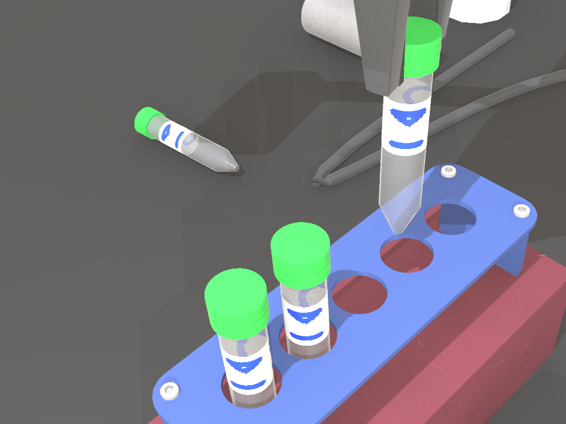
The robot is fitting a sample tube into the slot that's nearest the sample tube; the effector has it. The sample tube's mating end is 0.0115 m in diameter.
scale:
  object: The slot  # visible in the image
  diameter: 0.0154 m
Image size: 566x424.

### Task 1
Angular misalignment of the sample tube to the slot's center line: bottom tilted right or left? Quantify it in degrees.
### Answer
Left, 1°

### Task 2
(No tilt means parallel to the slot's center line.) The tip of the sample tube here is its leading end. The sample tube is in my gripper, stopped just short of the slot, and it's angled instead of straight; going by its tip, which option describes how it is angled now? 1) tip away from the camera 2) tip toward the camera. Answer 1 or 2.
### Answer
2

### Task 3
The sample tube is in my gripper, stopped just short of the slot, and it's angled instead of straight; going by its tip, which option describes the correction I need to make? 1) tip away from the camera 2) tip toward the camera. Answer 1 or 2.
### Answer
1

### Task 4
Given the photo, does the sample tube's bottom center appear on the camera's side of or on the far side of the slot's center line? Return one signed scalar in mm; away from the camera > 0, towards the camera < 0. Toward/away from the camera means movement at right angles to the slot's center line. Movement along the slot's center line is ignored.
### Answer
+1.7

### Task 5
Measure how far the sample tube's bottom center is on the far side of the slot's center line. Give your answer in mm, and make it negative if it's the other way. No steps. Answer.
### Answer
+1.7
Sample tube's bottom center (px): [397, 230]
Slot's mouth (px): [406, 252]
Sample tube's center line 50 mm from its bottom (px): [408, 77]
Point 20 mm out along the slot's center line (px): [409, 201]
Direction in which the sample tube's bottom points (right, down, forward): [0.04, 0.76, 0.65]
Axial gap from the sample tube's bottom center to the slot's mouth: 7.0 mm
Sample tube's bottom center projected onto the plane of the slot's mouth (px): [397, 247]
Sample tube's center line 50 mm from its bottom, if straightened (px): [403, 83]
